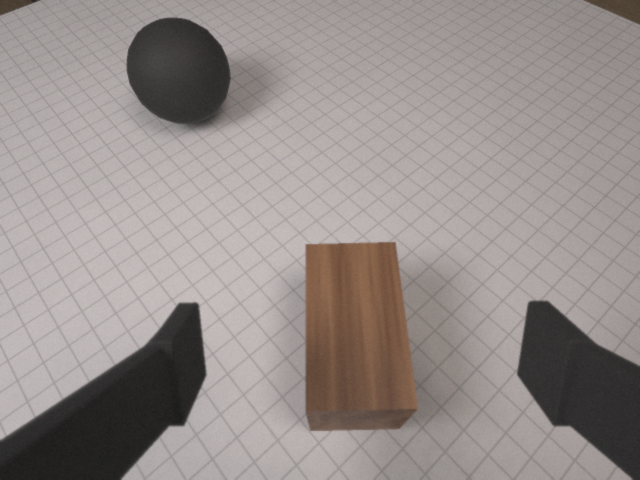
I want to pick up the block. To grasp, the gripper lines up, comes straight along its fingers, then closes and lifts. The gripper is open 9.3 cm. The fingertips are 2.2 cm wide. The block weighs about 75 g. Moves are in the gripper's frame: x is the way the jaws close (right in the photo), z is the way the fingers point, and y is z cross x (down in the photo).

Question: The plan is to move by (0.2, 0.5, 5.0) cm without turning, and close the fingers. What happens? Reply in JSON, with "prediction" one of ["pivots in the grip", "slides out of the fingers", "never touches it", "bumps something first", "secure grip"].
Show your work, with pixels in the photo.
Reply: Open fingertips: (242, 287) and (470, 285)
Their height above the table: 4.6 cm
Way in: clear.
The fingers overlap it by 1.3 cm from their tips.
Width at the pads: 3.9 cm
Once gripped, the pads press on it head-on.
Weight: about 75 g
Center of mass: (352, 337)
The pads can hold that.
Answer: {"prediction": "secure grip"}

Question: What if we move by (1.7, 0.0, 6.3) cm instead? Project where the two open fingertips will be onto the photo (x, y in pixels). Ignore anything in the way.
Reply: (281, 263) and (495, 261)

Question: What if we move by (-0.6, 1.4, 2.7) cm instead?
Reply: (211, 333) and (466, 332)

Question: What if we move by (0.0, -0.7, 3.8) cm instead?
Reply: (229, 269) and (479, 268)

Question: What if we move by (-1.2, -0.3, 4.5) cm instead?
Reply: (203, 273) and (440, 272)
